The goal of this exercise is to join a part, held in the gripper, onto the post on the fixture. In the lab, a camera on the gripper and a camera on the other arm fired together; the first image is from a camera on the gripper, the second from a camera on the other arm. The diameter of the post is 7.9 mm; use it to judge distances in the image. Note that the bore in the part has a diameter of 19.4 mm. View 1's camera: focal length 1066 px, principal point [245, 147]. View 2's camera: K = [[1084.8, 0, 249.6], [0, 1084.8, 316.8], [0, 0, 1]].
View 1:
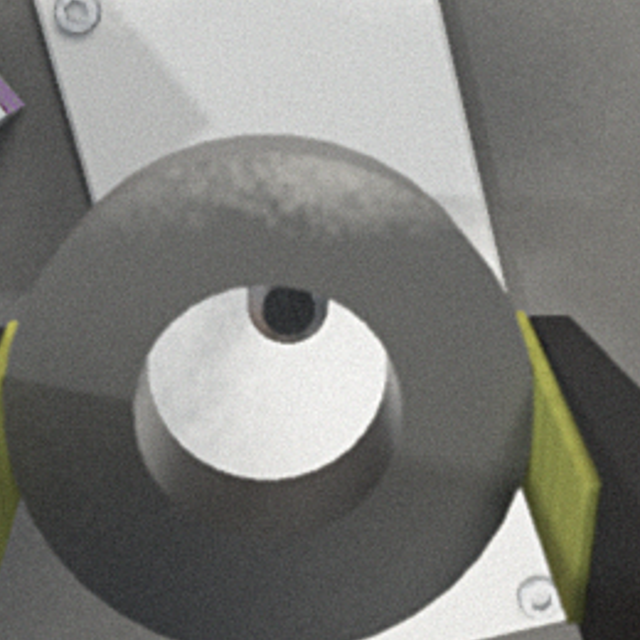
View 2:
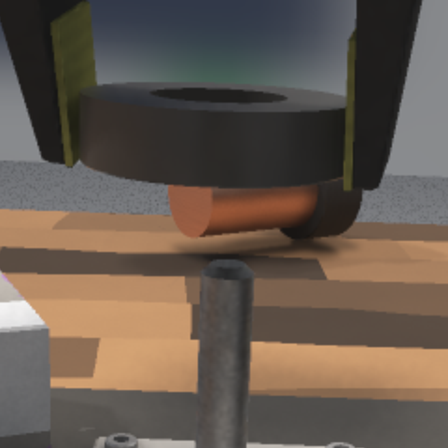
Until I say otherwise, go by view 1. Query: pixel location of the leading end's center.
[266, 367]
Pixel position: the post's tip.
[288, 309]
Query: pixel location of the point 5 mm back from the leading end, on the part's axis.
[267, 390]
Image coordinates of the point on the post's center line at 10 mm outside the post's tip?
[291, 345]
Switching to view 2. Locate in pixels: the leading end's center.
[216, 163]
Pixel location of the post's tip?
[228, 263]
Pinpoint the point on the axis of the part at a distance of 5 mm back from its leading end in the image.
[217, 128]
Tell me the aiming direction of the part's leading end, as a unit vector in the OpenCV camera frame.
[-0.04, 0.95, 0.30]
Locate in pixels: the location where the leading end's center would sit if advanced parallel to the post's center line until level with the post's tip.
[213, 262]
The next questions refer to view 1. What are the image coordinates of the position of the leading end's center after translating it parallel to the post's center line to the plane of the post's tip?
[265, 312]
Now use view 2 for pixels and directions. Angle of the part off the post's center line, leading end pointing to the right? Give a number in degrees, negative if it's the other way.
0
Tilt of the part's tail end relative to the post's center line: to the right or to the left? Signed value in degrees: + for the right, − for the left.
0
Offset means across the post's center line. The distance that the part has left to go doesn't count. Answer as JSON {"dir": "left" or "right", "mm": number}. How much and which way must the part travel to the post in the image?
{"dir": "right", "mm": 2.2}
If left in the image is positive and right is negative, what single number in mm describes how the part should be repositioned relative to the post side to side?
-2.2 mm
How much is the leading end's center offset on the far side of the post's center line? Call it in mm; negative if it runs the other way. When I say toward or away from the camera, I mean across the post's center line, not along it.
0.4
